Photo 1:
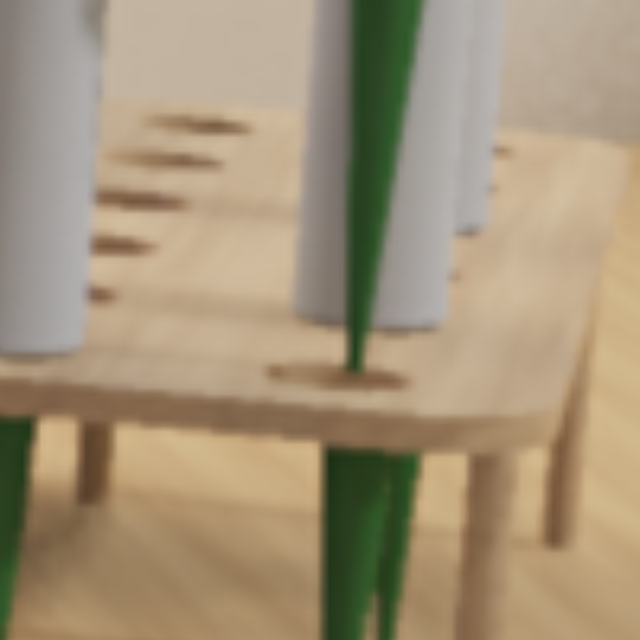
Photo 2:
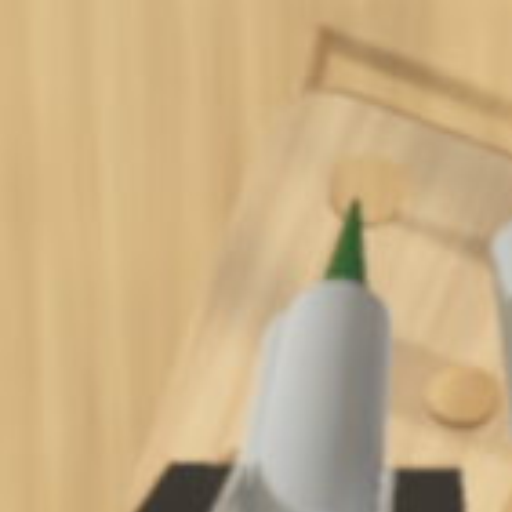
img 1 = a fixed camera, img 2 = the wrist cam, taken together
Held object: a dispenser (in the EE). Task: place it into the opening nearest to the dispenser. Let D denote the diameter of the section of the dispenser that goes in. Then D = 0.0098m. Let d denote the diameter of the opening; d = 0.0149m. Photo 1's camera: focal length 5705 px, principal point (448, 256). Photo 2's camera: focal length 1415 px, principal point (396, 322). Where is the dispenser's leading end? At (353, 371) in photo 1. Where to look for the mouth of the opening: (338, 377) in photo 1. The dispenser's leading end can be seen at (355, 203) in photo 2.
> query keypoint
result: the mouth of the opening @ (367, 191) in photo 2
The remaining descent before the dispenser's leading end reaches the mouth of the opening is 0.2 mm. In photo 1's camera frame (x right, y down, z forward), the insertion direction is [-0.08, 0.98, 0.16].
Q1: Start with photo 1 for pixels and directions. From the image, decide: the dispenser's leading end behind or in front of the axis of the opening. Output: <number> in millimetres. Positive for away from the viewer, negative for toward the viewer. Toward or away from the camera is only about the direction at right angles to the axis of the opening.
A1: 2.8

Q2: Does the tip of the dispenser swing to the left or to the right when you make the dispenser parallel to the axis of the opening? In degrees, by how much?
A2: Right, 1 deg

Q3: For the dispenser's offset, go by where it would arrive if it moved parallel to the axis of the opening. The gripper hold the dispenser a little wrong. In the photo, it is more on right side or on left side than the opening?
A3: Right side
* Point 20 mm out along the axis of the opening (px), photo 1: (354, 175)
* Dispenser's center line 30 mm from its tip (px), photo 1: (381, 70)
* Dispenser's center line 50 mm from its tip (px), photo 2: (340, 316)
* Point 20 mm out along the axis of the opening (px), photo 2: (364, 232)
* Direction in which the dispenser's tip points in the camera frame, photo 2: [0.02, -0.43, 0.90]
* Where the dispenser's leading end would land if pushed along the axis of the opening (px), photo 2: (355, 203)
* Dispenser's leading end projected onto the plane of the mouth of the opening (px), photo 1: (353, 373)
